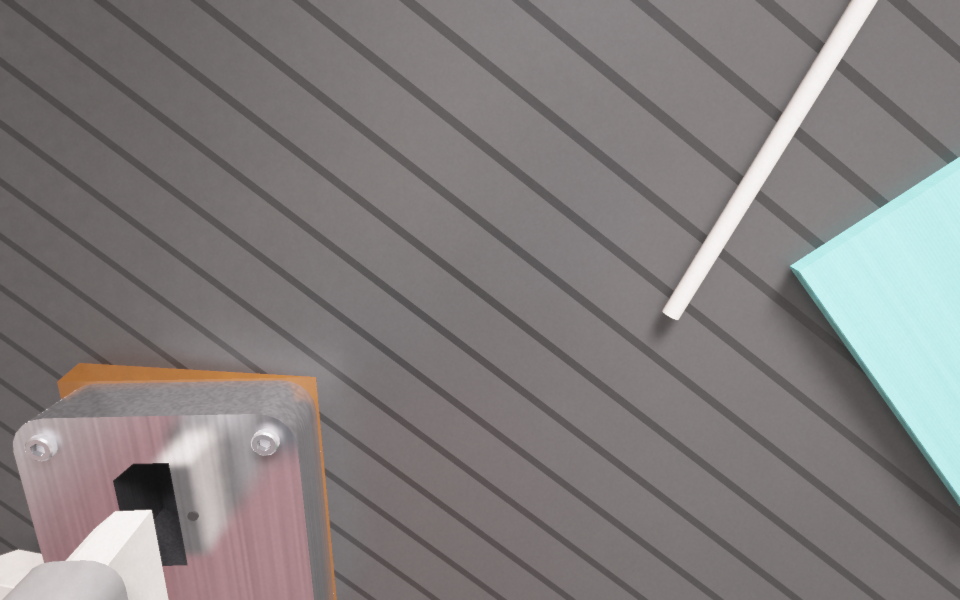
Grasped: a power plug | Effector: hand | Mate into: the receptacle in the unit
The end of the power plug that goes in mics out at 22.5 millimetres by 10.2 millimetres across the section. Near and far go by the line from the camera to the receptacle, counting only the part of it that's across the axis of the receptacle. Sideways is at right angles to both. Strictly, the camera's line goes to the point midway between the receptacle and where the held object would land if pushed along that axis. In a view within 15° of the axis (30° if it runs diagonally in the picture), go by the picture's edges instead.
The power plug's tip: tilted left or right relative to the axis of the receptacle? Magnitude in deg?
1° left

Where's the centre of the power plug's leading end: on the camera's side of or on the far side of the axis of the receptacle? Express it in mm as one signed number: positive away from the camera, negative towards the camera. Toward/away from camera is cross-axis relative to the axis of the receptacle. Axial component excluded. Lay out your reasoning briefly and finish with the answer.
Tip at [132, 564], receptacle at [149, 516]
Gap along the axis ≈ 7.2 mm
Pushed straight in, it lands at [154, 536]
Its miss has a component of 15.2 px away from the camera
Scale that way ≈ 4.43 px/mm
Offset = 15.2 / 4.43 = 3.4 mm
Final answer: 3.4

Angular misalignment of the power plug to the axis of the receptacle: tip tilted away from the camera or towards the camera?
Away
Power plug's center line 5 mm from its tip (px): [117, 585]
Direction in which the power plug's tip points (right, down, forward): [-0.07, -0.27, 0.96]
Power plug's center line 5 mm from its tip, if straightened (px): [116, 586]
